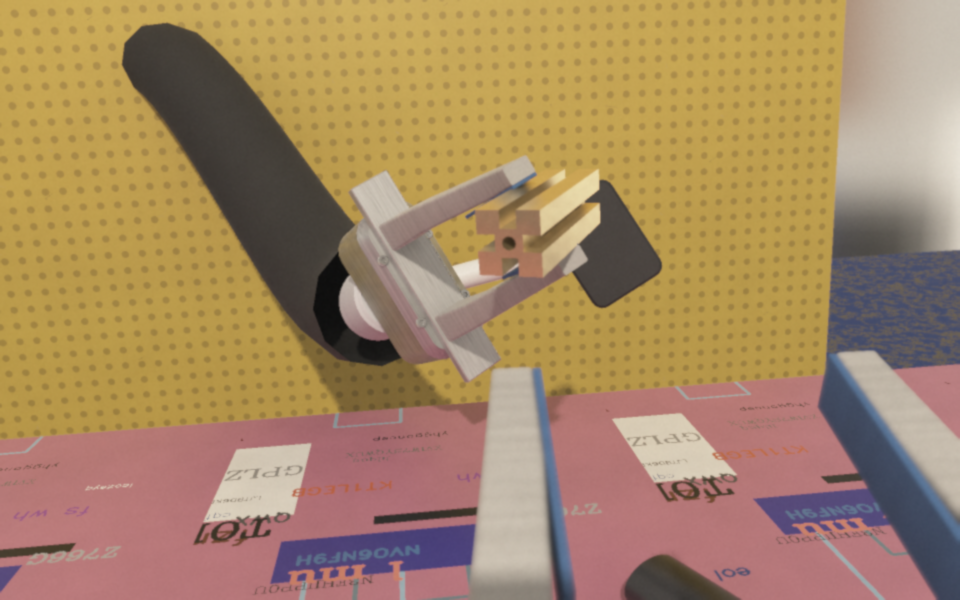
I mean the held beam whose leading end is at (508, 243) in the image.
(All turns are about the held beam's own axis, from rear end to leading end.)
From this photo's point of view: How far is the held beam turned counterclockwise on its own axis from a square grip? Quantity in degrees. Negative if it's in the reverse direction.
-29.3
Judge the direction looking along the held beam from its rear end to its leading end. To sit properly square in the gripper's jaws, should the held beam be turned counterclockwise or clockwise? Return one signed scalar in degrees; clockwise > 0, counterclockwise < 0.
29.3
